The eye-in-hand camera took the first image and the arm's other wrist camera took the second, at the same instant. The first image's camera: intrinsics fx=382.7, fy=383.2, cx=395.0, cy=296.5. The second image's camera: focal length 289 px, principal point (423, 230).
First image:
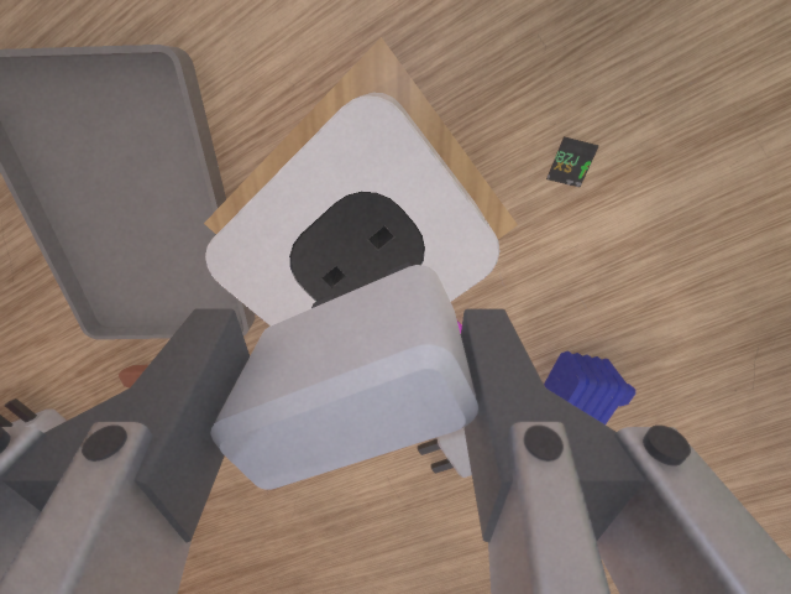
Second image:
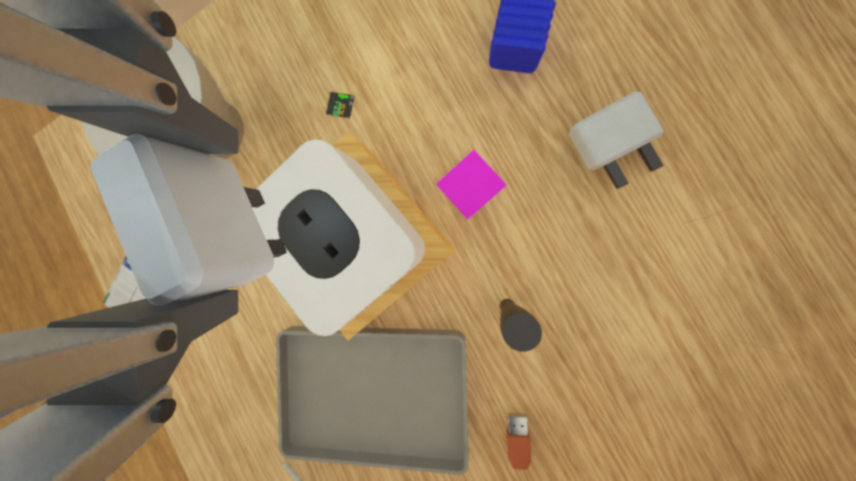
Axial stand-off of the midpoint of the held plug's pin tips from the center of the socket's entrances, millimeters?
29.7 mm

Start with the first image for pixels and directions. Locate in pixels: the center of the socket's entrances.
(356, 258)

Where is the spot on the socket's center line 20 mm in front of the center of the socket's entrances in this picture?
(350, 286)

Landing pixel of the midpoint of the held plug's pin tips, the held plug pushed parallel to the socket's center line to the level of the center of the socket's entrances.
(370, 245)

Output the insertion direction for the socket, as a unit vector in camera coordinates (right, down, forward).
[0.01, -0.49, 0.87]

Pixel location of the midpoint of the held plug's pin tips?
(363, 288)

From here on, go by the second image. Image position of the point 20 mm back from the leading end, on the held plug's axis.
(230, 222)

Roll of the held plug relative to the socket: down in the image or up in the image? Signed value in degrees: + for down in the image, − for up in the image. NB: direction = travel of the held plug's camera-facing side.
15

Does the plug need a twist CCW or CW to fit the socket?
It needs a 15° twist CCW.

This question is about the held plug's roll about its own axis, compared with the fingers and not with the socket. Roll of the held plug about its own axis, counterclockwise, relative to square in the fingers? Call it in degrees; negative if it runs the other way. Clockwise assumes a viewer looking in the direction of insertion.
26

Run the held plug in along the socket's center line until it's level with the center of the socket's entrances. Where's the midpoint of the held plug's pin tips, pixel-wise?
(309, 224)

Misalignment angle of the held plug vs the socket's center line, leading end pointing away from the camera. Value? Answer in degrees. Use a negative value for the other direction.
0

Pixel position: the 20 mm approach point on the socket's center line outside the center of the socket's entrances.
(294, 234)

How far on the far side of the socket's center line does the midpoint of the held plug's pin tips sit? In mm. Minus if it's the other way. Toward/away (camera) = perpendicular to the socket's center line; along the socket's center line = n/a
4.6

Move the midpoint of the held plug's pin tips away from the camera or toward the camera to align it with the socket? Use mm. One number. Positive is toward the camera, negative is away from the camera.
4.6

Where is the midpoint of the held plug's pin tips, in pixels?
(270, 223)

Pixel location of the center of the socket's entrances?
(317, 234)

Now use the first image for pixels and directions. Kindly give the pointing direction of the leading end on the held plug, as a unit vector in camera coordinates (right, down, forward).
[0.01, -0.49, 0.87]

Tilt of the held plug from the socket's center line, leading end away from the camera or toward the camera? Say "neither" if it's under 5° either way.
neither
